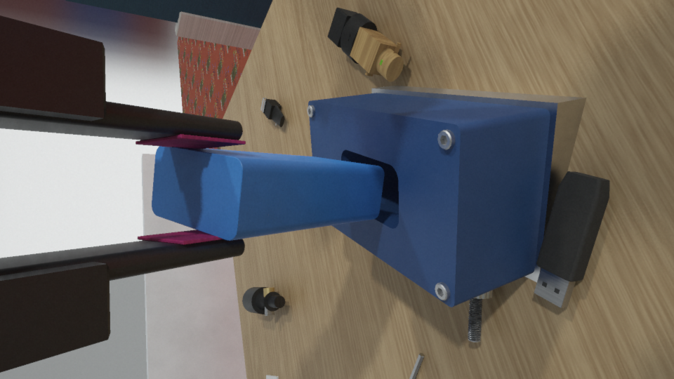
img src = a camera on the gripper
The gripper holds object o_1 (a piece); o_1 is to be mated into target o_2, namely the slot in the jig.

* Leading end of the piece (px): [341, 186]
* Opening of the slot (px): [367, 186]
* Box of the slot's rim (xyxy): [340, 147, 399, 232]
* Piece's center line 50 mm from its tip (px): [265, 187]
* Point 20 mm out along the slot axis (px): [329, 195]
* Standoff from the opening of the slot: 11.6 mm
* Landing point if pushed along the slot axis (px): [362, 181]
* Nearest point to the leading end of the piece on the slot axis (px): [346, 191]
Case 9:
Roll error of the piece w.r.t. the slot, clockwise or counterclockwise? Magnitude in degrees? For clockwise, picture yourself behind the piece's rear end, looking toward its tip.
Counterclockwise, 3°
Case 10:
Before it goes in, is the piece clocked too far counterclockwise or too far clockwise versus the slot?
counterclockwise
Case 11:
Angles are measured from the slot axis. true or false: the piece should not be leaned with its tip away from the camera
true
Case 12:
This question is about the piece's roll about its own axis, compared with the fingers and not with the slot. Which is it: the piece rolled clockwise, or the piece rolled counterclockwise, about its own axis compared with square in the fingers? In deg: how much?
Clockwise, 10°
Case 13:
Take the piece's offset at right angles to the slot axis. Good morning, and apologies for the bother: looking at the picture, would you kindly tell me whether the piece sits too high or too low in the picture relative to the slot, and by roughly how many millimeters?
Too high, by 2.9 mm
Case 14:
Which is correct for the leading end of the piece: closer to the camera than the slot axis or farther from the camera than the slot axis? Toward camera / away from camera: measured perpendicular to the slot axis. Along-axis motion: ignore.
Farther
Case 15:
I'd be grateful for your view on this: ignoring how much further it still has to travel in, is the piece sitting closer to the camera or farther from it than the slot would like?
farther
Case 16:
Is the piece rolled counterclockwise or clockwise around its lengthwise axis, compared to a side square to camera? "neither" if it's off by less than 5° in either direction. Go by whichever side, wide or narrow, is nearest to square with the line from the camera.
Clockwise
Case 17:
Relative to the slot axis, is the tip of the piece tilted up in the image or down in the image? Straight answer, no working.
Down
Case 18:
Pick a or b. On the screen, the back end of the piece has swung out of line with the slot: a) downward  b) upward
b
